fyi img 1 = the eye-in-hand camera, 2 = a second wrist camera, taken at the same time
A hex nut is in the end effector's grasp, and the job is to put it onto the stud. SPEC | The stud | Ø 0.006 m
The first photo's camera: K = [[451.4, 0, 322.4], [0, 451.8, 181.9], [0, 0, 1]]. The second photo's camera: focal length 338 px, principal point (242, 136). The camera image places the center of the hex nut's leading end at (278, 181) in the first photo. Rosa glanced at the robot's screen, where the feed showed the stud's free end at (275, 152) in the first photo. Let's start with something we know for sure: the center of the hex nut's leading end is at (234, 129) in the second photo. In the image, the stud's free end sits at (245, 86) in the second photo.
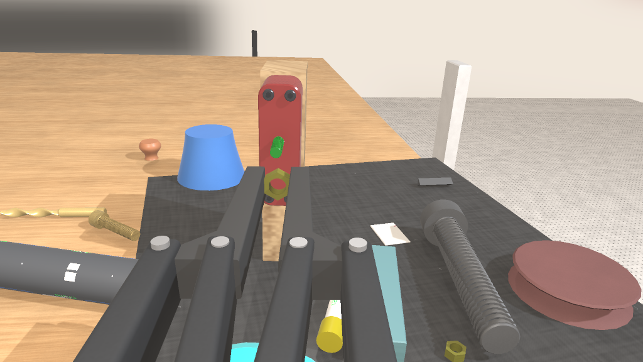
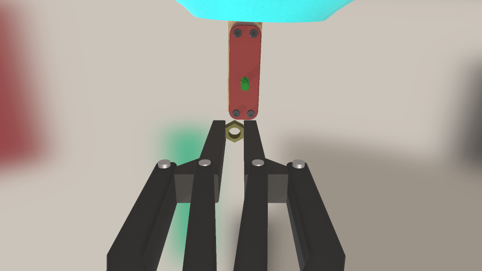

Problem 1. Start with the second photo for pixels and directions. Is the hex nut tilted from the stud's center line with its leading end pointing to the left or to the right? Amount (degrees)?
Left, 0.5°

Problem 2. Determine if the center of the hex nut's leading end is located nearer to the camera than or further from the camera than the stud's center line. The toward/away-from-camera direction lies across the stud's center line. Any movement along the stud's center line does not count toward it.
Further

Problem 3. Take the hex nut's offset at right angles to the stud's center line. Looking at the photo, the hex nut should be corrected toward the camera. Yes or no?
Yes

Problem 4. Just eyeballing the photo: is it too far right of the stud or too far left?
It's too far left.

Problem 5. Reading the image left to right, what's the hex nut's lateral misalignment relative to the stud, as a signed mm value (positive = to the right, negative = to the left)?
-6.1 mm
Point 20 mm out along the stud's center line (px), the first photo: (271, 168)
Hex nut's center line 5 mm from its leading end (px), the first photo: (277, 186)
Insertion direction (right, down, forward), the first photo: [-0.01, -0.41, 0.91]
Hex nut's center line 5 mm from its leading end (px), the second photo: (234, 133)
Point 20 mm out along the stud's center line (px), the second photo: (245, 94)
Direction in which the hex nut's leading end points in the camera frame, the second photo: [-0.01, -0.43, 0.90]
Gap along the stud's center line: 5.55 cm
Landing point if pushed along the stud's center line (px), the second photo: (236, 99)
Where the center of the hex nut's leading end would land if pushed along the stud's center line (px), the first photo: (287, 135)

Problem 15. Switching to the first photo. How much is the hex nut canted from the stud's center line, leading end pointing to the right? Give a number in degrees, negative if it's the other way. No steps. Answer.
1.1
